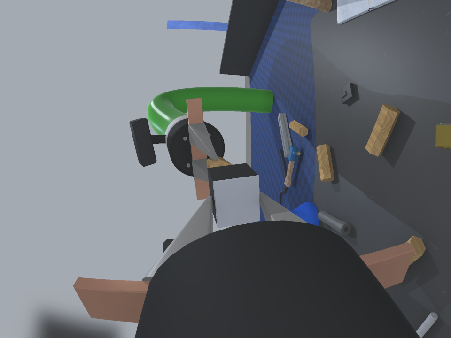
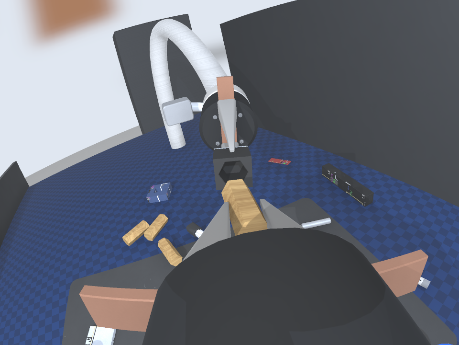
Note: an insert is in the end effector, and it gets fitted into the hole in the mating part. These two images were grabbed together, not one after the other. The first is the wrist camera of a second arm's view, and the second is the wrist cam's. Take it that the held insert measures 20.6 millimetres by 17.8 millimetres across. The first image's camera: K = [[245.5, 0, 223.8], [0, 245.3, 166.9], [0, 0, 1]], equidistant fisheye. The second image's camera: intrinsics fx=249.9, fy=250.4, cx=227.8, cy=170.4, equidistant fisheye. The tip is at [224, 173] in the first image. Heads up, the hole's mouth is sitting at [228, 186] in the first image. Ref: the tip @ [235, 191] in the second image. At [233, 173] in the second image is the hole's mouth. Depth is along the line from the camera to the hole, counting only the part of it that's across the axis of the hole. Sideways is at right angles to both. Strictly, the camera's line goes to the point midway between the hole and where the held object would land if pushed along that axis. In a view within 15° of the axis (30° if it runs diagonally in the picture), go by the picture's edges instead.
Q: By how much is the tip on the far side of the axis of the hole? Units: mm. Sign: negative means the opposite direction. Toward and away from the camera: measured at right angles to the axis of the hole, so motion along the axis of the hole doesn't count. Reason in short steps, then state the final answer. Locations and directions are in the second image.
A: The second image: tip at [235, 191], hole at [233, 173]
The first image: tip at [224, 173], hole at [228, 186]
Let g be the gap along the axis, d the offset away from the second image's camera, and s the offset to the right in the second image
s ≈ -0.2 mm
In the second image it looks 12.7 mm out along the axis: 0.4 g + 0.92 d = 12.7
In the first image it looks 10.5 mm out along the axis: 0.41 g - 0.4 d - 0.82 s = 10.5
Solving: g = 27.2 mm, d = 2.0 mm
Answer: 2.0
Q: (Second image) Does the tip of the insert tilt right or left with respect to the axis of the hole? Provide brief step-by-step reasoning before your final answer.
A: Tip at [235, 191]
30 mm back along its center line: [245, 212]
If it were straight, that would be at [238, 213]
The difference has a component of 6.7 px right
At about 1.63 px/mm, that's 6.7 / 1.63 = 4.1 mm
Its back end leans asin(4.1 / 30) = 8° that way, so its tip points left
Answer: left
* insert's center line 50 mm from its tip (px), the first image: [215, 164]
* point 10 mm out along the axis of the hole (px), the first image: [225, 181]
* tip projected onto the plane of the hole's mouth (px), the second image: [233, 175]
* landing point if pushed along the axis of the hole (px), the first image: [231, 185]
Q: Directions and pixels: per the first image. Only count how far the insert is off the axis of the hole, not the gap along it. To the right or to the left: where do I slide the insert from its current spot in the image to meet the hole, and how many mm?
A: To the left, 1.9 mm
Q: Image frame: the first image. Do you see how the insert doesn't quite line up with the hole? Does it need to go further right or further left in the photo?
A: It needs to go further left.
